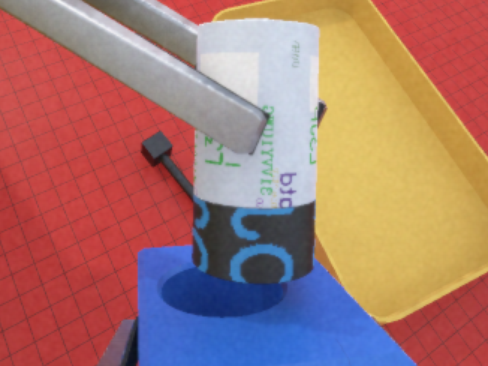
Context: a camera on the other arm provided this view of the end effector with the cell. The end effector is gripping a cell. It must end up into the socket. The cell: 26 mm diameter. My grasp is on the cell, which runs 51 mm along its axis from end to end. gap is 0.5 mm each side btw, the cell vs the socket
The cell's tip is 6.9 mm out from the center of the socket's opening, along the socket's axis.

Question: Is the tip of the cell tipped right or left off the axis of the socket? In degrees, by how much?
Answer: left, 1 degree
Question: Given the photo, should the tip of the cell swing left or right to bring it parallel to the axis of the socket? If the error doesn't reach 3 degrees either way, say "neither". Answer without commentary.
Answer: neither
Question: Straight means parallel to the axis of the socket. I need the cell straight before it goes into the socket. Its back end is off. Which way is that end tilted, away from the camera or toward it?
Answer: Away from the camera.
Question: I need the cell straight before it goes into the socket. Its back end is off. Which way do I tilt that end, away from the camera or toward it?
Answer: Toward the camera.
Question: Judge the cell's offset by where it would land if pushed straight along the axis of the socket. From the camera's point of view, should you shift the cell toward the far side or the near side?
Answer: The far side
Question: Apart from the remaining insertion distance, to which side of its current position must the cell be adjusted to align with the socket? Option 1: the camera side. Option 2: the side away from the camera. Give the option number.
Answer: 2
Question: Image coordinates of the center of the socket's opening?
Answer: (221, 284)
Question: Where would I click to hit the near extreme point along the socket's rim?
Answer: (219, 314)
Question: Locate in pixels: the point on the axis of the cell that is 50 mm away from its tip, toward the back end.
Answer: (257, 27)
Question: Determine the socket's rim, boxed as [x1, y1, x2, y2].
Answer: [161, 260, 282, 314]
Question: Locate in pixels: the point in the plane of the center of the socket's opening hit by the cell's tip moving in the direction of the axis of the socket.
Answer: (252, 292)
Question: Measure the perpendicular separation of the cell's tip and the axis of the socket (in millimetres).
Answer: 7.8 mm
